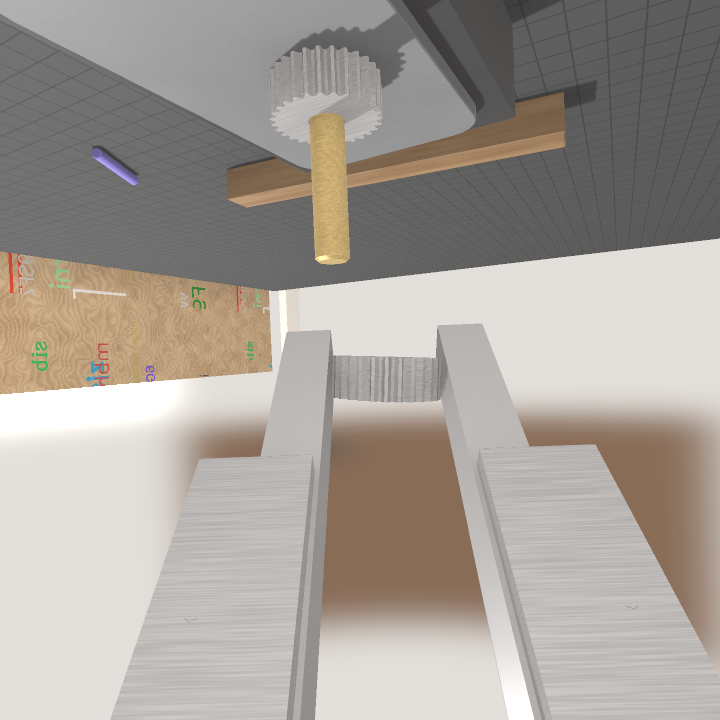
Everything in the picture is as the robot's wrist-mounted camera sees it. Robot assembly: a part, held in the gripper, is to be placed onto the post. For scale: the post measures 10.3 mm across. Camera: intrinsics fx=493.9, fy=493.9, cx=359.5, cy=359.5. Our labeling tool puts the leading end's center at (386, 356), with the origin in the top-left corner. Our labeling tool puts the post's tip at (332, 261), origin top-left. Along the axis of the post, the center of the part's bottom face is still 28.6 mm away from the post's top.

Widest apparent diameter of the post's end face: 28 px
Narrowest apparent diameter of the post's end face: 5 px
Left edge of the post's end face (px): (318, 262)
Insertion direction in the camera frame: [-0.04, -1.00, -0.02]
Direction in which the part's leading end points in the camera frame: [0.02, -1.00, -0.01]
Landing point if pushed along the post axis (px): (382, 261)
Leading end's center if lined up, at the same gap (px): (336, 358)
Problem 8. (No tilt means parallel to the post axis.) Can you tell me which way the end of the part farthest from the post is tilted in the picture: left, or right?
Left
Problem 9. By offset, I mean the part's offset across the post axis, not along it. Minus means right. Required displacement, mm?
14.7 mm
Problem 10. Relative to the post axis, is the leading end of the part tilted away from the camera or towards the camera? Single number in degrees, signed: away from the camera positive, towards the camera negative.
0
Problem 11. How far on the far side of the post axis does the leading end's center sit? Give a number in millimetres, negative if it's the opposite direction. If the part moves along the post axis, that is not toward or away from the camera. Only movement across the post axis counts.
2.2
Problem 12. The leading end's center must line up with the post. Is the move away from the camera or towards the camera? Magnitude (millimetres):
Towards, 2.2 mm
